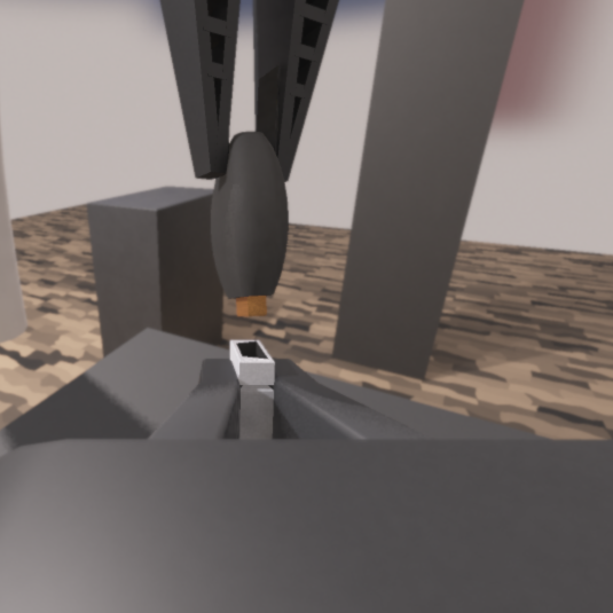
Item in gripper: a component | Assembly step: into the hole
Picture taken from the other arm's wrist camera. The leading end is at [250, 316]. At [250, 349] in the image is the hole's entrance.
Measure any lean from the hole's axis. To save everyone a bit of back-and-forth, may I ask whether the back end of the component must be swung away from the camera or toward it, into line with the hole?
Toward

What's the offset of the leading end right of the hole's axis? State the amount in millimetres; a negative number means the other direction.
-0.3

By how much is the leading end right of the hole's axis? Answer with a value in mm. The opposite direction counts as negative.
-0.3

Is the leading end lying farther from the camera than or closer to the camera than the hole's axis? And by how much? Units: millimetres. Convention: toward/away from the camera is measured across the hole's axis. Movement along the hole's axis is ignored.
3.1 mm farther

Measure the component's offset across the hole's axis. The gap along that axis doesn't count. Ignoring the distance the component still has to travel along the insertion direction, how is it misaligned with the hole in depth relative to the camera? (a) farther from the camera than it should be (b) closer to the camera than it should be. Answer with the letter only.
a

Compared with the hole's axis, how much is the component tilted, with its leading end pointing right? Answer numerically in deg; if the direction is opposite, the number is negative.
5

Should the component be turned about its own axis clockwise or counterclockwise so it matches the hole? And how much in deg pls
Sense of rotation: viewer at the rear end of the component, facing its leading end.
8 degrees clockwise

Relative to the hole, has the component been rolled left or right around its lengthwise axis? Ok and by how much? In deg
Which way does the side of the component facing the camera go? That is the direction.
8 degrees right

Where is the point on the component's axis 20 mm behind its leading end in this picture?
[246, 247]

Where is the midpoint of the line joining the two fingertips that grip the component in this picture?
[241, 179]

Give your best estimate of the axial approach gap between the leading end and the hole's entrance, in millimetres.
9.0

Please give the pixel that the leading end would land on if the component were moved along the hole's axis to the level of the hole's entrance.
[249, 346]

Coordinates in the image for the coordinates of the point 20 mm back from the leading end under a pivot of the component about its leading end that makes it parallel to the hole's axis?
[251, 246]
